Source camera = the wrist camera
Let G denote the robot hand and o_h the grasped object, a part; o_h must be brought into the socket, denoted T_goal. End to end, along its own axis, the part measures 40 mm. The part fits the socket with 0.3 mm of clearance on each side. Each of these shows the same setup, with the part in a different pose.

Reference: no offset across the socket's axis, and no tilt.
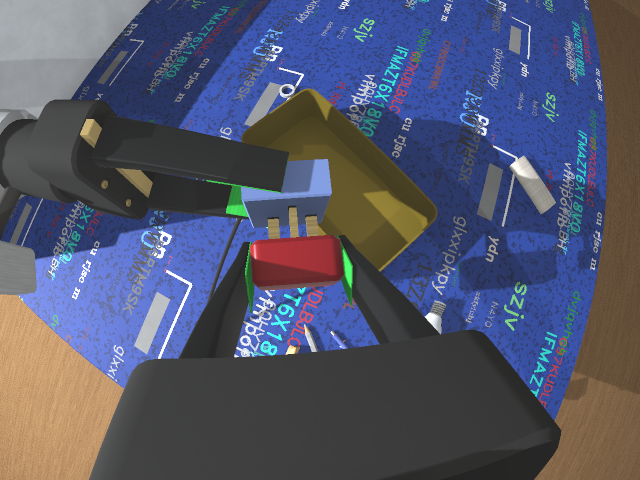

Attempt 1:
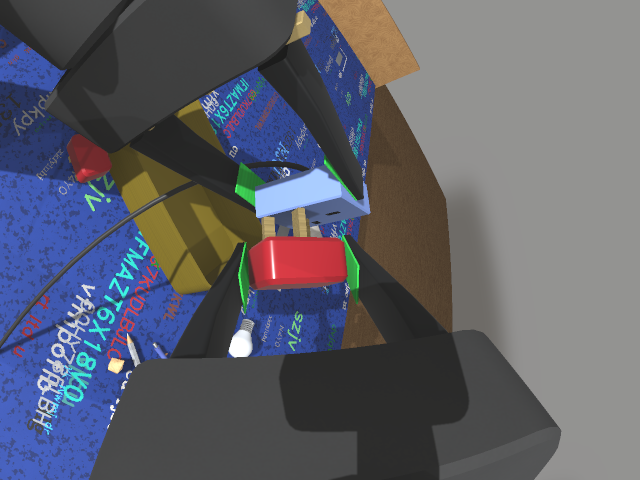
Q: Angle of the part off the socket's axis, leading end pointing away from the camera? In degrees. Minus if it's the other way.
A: 0
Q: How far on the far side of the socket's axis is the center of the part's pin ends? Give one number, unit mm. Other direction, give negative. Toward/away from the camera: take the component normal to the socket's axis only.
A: -15
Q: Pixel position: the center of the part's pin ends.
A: x=292, y=213
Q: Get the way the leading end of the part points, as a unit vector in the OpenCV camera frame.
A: [-0.09, -0.97, 0.23]

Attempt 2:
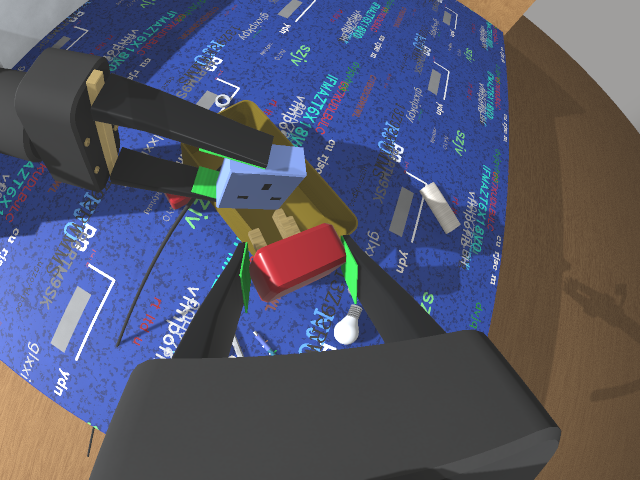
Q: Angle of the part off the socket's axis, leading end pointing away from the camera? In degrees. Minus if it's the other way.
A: -1
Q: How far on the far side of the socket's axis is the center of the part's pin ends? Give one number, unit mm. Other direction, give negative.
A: -16
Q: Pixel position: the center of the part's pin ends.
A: x=273, y=217
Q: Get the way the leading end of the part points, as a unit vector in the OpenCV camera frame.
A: [-0.45, -0.87, 0.20]

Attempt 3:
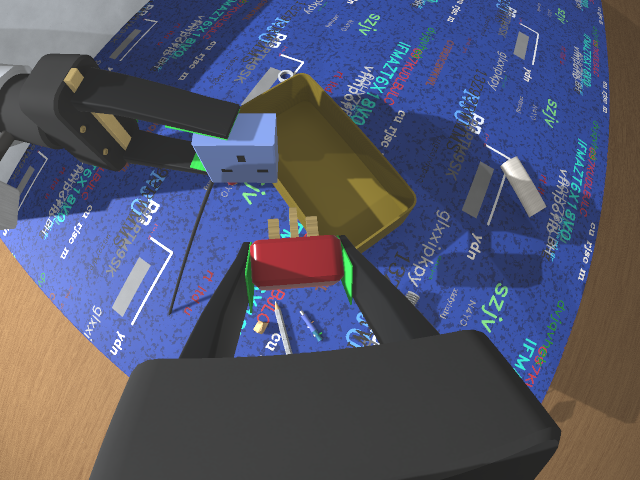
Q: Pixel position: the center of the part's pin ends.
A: x=292, y=213
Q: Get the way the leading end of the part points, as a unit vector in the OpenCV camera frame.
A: [-0.09, -0.97, 0.23]

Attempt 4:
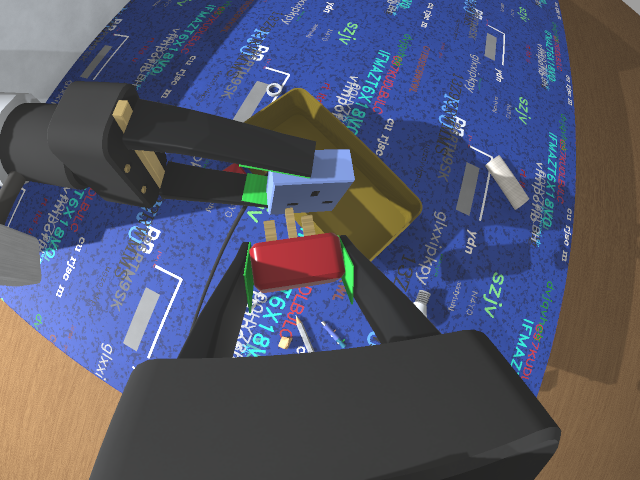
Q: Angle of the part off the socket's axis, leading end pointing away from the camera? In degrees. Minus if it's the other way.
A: 0
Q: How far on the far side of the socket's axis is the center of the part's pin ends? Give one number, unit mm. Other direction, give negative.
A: -12
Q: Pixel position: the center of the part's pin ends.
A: x=288, y=213
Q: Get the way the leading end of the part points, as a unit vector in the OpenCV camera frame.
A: [-0.16, -0.96, 0.22]

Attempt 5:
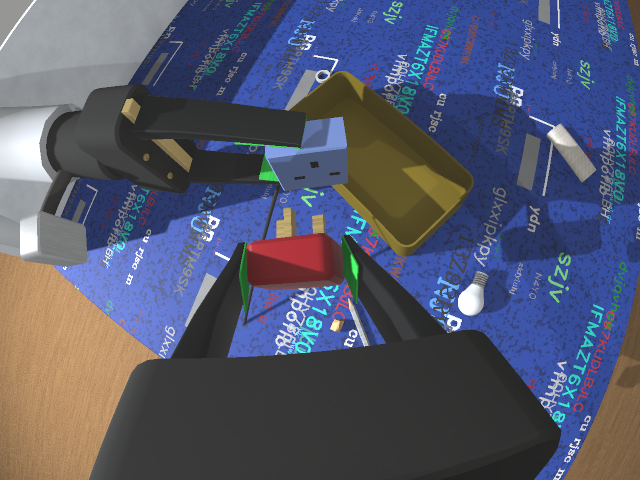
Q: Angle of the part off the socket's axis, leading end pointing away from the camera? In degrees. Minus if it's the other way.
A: 2
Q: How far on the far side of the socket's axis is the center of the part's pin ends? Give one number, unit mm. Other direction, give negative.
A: -6
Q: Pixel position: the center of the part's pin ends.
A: x=294, y=213
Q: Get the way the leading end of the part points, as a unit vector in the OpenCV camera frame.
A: [-0.05, -0.96, 0.26]

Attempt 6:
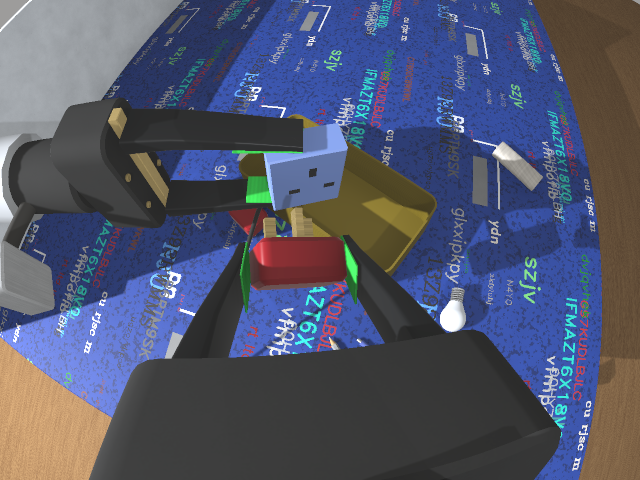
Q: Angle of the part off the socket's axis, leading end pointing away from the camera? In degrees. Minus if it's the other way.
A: -9
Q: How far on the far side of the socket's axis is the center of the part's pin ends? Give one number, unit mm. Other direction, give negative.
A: -5
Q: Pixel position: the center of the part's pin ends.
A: x=292, y=213
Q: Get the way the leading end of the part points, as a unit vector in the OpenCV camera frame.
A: [-0.09, -0.97, 0.23]
